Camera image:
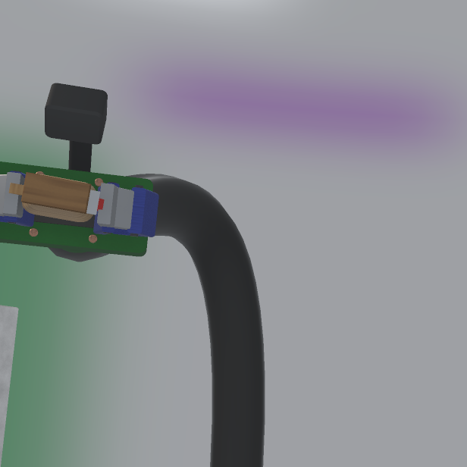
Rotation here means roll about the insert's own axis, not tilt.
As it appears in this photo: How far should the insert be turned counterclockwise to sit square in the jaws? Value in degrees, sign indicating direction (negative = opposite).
4

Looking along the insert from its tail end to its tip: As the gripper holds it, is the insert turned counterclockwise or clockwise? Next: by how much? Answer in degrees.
Counterclockwise, 4°

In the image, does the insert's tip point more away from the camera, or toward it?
Toward
